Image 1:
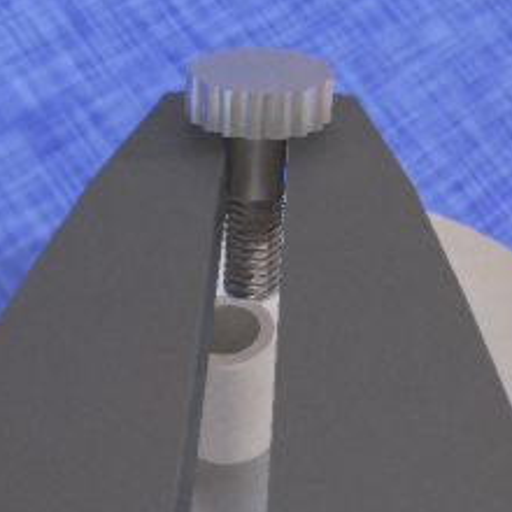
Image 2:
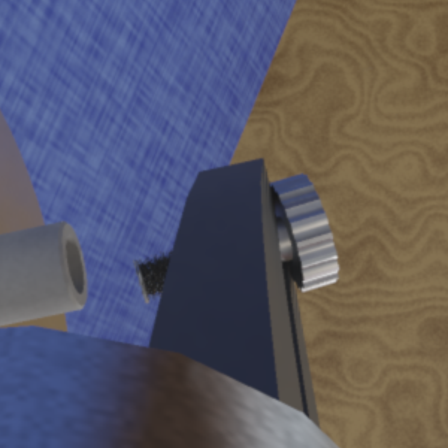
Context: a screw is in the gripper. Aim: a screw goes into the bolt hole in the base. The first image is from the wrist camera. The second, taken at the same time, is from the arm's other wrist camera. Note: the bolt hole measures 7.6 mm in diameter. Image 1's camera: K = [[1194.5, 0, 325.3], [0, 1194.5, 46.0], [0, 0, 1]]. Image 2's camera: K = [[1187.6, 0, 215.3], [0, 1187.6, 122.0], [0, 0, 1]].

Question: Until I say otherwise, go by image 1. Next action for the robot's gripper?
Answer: Tilt the screw's back end 3° left and 13° to the near side, pivoting on its tip. Move the screw 2.9 mm left and 2.4 mm to the far side. Then push it straight in.
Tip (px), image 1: [251, 289]
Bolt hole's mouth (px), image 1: [225, 329]
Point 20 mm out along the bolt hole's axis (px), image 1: [219, 179]
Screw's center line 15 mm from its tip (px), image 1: [256, 154]
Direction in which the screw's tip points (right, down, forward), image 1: [-0.06, 0.95, 0.30]
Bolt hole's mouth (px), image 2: [75, 264]
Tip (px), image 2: [139, 281]
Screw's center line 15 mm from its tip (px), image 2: [252, 247]
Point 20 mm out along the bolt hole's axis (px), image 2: [228, 232]
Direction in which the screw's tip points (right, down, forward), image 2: [-0.95, 0.27, -0.13]
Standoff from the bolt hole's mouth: 7.7 mm
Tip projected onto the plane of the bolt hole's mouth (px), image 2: [80, 293]
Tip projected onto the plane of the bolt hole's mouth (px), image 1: [252, 344]
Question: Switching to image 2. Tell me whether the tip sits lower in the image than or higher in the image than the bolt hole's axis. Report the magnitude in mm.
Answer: 3.8 mm lower
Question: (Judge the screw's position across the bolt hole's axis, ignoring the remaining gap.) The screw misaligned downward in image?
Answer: Yes
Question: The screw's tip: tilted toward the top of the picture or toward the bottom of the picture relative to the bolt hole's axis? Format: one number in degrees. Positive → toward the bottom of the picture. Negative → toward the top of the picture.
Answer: 5
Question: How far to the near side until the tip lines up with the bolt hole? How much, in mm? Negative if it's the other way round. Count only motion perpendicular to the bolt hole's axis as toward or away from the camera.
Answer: -0.2
